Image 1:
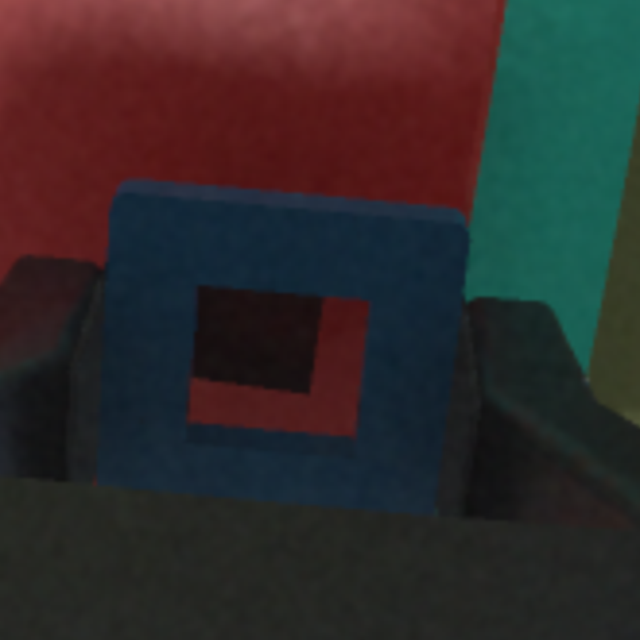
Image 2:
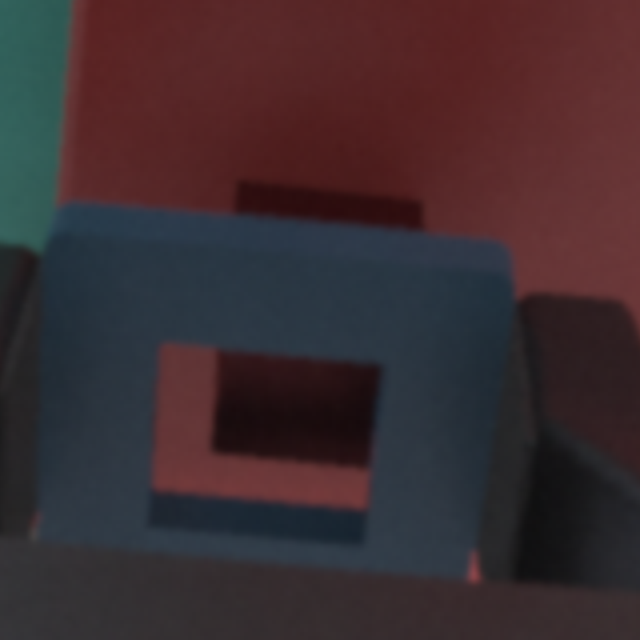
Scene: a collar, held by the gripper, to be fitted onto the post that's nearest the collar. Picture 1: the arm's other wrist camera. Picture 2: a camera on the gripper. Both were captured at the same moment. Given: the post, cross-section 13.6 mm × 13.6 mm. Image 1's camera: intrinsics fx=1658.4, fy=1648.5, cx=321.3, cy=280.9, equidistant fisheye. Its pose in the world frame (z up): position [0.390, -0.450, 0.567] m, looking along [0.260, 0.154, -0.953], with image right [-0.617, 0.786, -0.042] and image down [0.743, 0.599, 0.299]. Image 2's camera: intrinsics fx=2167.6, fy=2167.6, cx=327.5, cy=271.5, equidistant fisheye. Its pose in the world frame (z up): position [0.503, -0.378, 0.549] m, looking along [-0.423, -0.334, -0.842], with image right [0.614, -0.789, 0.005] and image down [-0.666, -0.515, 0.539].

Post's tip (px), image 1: (243, 313)
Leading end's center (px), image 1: (278, 353)
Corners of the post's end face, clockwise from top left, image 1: (175, 229), (330, 251), (309, 395), (159, 373)
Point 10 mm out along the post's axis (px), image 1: (233, 351)
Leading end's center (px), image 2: (267, 410)
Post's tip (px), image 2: (318, 386)
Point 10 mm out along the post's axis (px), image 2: (318, 476)
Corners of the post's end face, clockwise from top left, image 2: (230, 292), (432, 314), (401, 473), (209, 454)
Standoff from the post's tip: 5.3 mm
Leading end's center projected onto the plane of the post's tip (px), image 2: (268, 364)
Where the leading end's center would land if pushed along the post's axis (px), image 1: (282, 333)

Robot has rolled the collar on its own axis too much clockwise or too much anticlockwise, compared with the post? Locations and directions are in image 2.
anticlockwise

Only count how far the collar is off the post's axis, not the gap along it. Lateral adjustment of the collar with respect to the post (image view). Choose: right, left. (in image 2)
Right

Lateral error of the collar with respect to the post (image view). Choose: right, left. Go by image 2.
Left

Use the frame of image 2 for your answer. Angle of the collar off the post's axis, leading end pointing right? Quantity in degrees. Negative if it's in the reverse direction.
2

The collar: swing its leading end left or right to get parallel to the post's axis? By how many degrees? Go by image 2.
Left, 2°

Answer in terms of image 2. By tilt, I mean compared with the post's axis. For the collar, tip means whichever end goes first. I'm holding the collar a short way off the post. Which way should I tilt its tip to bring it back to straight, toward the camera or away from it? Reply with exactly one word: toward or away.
toward

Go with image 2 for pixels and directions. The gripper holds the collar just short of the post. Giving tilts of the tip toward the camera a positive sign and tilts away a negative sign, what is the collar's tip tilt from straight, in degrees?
-3°

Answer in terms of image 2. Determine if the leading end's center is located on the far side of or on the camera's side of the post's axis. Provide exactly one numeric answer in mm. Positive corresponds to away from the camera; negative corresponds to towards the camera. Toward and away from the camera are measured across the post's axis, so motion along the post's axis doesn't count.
-1.7

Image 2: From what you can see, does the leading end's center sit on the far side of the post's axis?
No

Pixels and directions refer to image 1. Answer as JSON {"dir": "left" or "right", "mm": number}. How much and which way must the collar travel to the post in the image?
{"dir": "left", "mm": 3.7}

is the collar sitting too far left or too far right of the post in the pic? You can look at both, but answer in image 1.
too far right
